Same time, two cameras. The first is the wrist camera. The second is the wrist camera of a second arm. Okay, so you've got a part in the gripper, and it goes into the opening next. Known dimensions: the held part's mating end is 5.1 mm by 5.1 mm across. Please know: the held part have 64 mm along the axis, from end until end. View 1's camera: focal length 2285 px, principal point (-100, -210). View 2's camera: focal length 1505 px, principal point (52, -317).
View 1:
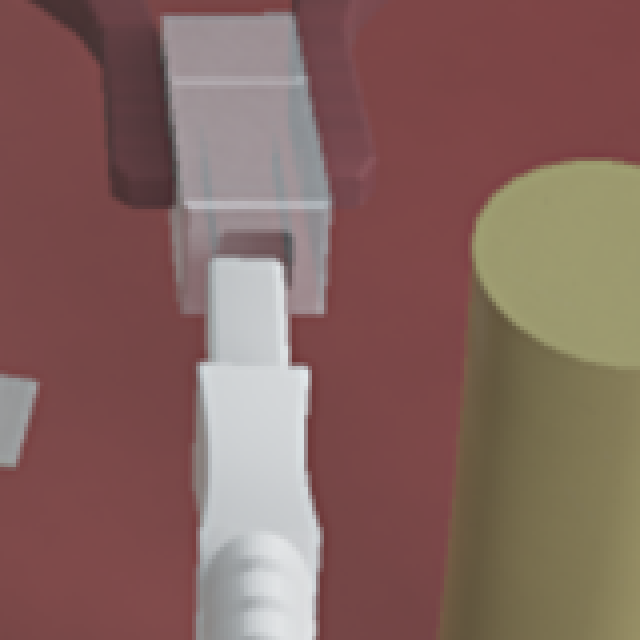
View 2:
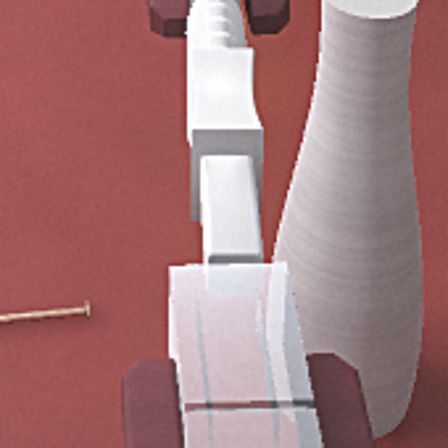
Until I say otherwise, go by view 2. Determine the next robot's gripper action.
Tilt the part's back end 3.1 degrees left and 4.2 degrees closer to the camera, pivoting on its tip. Shift the part 1.1 mm left. Then push it straight in.
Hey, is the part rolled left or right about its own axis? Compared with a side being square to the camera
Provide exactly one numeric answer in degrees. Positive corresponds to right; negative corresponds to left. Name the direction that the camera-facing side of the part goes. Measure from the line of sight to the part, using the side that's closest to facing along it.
4.6
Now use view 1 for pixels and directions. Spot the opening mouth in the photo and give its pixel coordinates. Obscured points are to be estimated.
(254, 261)
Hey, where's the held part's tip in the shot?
(243, 284)
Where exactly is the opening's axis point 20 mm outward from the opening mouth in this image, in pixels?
(286, 472)
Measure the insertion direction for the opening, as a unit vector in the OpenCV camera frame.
[0.04, -0.48, 0.88]
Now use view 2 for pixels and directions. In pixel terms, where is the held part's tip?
(234, 275)
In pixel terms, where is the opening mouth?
(226, 302)
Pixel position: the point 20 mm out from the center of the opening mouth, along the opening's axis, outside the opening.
(203, 140)
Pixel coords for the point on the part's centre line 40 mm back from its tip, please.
(214, 14)
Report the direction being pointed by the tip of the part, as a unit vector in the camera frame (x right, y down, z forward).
[-0.05, 0.38, -0.92]
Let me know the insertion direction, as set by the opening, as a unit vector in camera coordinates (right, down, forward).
[0.01, 0.44, -0.90]
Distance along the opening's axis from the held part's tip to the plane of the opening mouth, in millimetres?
2.7 mm
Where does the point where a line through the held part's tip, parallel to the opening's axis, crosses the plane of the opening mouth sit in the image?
(238, 300)
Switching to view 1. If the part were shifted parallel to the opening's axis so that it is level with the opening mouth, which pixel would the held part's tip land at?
(240, 258)
